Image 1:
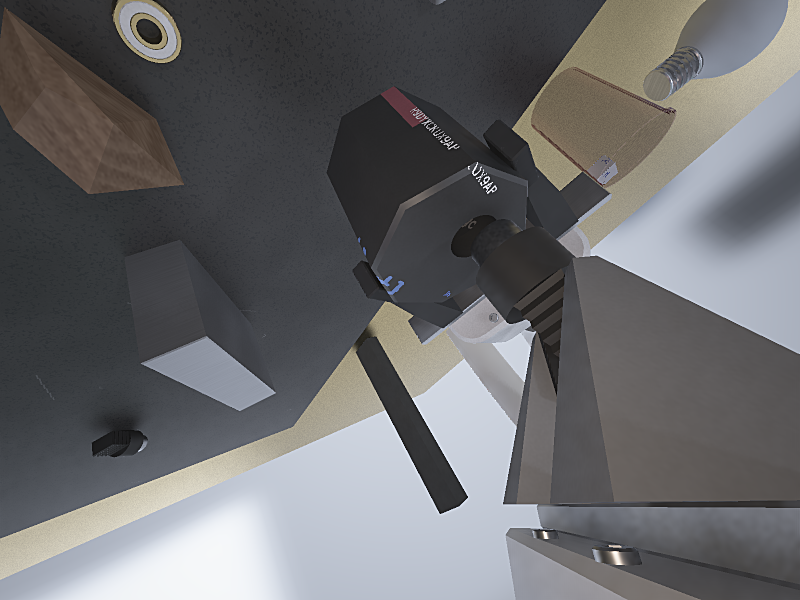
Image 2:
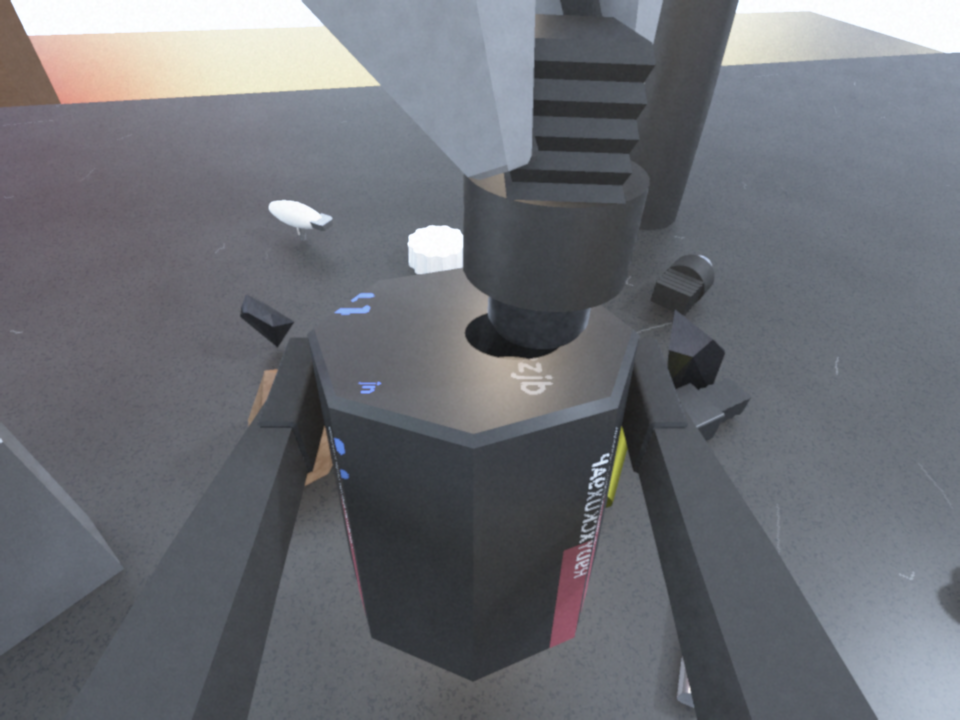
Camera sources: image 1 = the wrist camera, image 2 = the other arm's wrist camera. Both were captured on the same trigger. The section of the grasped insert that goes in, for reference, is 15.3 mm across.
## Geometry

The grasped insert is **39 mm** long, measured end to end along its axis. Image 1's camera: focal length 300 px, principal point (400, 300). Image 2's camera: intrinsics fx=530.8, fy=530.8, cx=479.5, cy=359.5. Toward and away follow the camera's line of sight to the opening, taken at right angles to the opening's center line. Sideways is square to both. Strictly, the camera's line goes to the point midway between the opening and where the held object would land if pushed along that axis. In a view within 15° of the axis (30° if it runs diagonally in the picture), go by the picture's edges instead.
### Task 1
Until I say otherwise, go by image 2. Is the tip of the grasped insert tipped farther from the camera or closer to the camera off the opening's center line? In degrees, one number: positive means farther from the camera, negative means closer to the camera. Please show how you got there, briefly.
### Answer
If it were straight, the grasped insert would be seen about 61° from end-on
It's seen about 55° from end-on
Its tail end leans 61 - 55 = 6° closer to the camera, so its tip points farther from the camera
So: 6
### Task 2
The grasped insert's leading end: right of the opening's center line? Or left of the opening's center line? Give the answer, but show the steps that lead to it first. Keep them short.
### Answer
Tip at (536, 321), opening at (514, 332)
Gap along the axis ≈ 2.9 mm
Pushed straight in, it lands at (535, 337)
Its miss has a component of 21.3 px right
Scale that way ≈ 6.34 px/mm
Offset = 21.3 / 6.34 = 3.4 mm
So: Right
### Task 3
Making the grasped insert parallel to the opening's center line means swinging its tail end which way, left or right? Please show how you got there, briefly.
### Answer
Tip at (536, 321)
30 mm back along its center line: (563, 113)
If it were straight, that would be at (552, 107)
The difference has a component of 9.7 px right
At about 8.34 px/mm, that's 9.7 / 8.34 = 1.2 mm
Its tail end leans asin(1.2 / 30) = 2° that way, so its tip points left
So: Left
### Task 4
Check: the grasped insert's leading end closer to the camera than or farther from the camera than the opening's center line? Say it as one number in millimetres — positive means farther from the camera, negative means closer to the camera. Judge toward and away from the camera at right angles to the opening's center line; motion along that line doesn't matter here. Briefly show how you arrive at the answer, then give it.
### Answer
Image 2: tip at (536, 321), opening at (514, 332)
Image 1: tip at (490, 238), opening at (474, 237)
Let g be the gap along the axis, d the offset away from image 2's camera, and s the offset to the right in image 2
s ≈ 3.4 mm
In image 2 it looks 1.9 mm out along the axis: 0.87 g + 0.5 d - 0.01 s = 1.9
In image 1 it looks 3.1 mm out along the axis: 0.8 g - 0.6 d + 0.03 s = 3.1
Solving: g = 2.9 mm, d = -1.2 mm
So: -1.2
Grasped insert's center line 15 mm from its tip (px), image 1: (523, 273)
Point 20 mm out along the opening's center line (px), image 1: (512, 284)
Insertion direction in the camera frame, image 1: [-0.37, -0.74, 0.57]
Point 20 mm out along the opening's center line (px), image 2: (520, 208)
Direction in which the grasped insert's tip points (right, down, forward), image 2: [-0.04, 0.77, 0.63]
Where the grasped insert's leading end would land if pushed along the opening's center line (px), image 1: (484, 232)
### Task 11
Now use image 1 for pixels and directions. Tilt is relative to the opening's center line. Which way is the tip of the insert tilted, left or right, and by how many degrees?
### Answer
Left, 2 degrees
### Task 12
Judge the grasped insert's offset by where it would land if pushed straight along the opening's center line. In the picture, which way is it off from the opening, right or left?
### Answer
right
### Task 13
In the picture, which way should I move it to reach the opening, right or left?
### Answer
left
